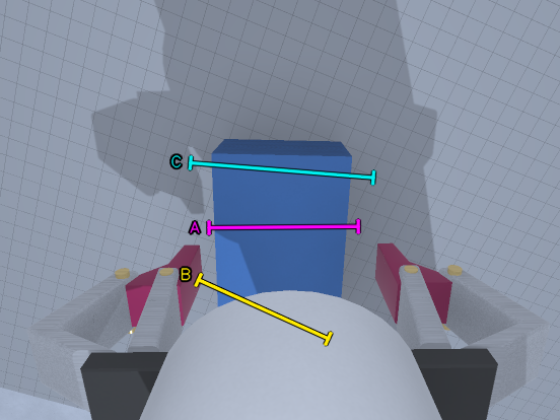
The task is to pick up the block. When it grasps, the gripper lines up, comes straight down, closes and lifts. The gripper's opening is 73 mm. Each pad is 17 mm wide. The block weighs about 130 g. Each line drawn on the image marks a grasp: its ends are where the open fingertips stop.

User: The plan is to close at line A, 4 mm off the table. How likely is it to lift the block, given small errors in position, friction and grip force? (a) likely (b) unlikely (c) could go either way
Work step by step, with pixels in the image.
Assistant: Open fingertips: (209, 227) and (358, 226)
Way in: clear.
The fingers overlap it by 26 mm from their tips.
Width at the pads: 54 mm
Once gripped, the pads press on it head-on.
Weight: about 130 g
Center of mass: (280, 238), 1 mm horizontally from the middle of where it's gripped
The pads can hold that.
Answer: a
